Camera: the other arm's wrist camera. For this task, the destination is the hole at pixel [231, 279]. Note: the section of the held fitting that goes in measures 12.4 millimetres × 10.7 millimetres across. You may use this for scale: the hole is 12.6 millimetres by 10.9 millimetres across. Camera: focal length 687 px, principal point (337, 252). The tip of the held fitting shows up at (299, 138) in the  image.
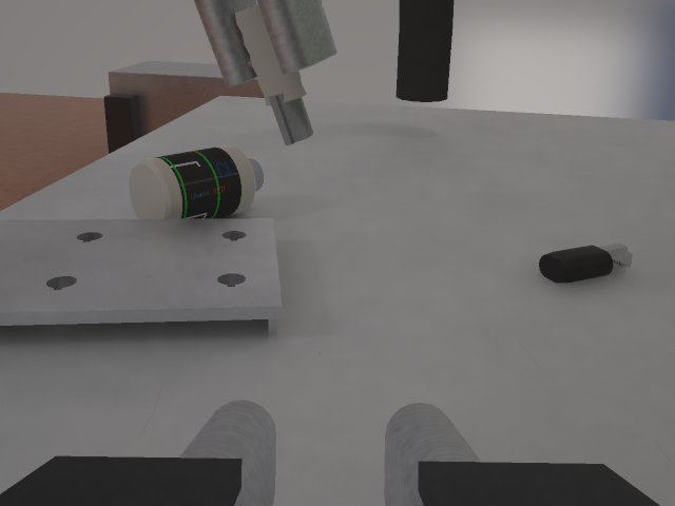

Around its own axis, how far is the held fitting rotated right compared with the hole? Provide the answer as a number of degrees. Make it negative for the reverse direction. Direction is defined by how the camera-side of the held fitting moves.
-37
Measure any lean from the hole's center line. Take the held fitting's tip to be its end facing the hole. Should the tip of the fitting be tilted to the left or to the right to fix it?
The tip should be tilted to the left.
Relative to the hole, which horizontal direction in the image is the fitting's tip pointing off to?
Right
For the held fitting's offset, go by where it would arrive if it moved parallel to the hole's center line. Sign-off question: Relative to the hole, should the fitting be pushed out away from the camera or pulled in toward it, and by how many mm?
Out away from the camera, 9.7 mm
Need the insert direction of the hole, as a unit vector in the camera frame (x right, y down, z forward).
[-0.03, 0.93, 0.37]
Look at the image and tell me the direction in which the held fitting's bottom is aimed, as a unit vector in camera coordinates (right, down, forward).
[0.31, 0.88, 0.36]
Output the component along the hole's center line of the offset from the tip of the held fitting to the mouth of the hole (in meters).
0.0574 m
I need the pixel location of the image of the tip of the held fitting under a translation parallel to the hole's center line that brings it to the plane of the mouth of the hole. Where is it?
(297, 288)
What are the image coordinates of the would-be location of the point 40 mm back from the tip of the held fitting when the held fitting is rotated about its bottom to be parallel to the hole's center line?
(301, 16)
